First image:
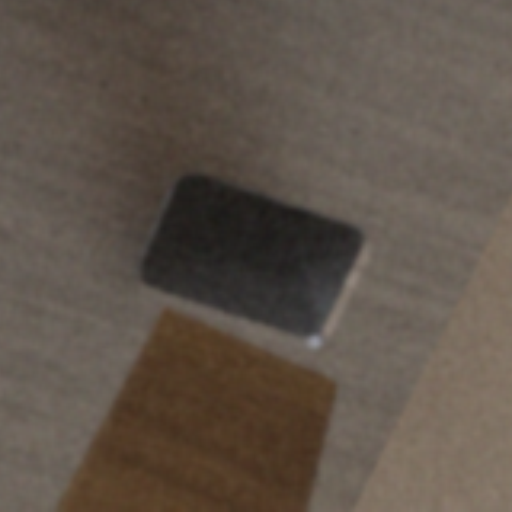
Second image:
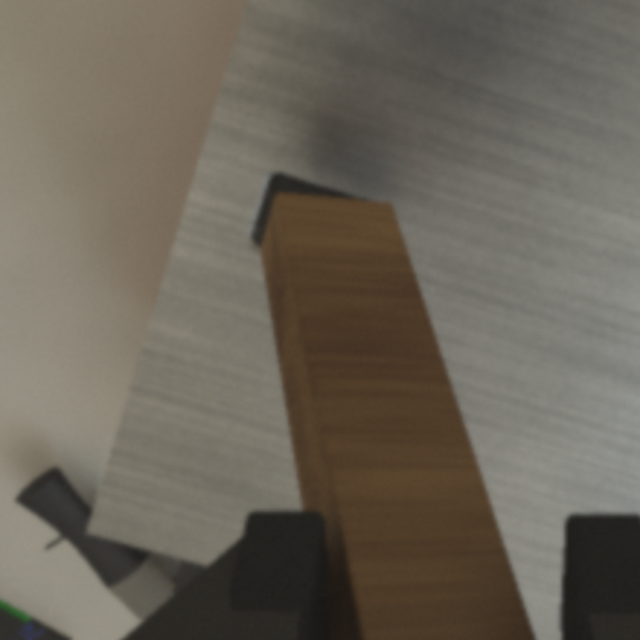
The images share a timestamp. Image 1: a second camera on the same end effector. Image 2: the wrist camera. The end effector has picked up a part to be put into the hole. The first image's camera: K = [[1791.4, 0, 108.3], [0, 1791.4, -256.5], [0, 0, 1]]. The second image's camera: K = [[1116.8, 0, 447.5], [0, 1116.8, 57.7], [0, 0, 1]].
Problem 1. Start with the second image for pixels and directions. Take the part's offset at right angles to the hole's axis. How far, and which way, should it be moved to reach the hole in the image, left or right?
1 mm left
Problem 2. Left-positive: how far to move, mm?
1 mm
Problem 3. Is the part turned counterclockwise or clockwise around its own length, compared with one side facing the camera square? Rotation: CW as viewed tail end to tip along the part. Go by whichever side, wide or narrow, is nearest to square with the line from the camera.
Clockwise
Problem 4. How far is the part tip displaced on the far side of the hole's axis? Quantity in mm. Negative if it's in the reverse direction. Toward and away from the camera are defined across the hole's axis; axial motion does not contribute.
-5
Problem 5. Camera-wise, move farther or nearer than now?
Farther
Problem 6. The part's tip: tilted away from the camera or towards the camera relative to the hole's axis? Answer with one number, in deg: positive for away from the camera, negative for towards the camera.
-9
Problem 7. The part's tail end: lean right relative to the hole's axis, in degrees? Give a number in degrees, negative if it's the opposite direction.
17
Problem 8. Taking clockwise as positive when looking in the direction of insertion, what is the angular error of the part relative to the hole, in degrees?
-3°
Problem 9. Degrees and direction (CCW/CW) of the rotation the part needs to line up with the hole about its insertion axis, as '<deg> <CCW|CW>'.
3 CW
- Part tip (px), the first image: (231, 396)
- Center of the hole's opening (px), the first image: (251, 261)
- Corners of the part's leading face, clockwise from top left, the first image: (164, 305), (340, 382), (299, 488), (125, 409)
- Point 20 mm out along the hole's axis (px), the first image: (282, 455)
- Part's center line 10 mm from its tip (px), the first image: (204, 466)
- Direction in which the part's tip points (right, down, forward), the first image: [0.23, -0.06, 0.97]
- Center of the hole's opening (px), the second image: (319, 228)
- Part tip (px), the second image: (326, 227)
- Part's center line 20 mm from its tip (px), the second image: (363, 375)
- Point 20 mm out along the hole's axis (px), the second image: (295, 331)
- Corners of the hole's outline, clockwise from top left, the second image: (271, 172), (393, 210), (367, 281), (247, 245)
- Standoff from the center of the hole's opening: 8 mm
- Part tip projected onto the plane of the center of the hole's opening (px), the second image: (335, 190)
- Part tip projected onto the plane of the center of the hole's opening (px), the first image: (221, 318)
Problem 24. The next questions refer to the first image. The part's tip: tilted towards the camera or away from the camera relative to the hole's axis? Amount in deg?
15° away
